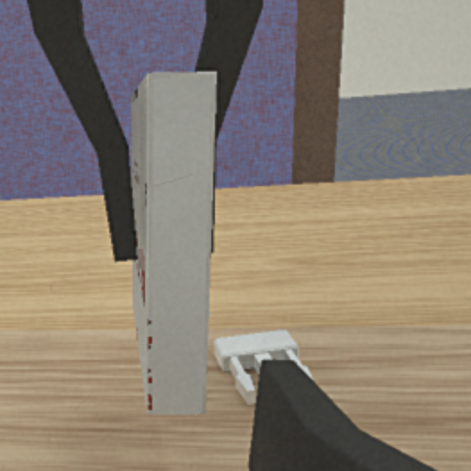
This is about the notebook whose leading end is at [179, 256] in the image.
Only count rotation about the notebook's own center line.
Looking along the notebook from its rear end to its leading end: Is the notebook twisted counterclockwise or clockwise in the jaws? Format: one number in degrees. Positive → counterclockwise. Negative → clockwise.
5
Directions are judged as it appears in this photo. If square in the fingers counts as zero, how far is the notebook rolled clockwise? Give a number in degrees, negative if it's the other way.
5
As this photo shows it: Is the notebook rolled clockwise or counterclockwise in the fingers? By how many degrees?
5° clockwise
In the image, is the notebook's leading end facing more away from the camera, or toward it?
toward
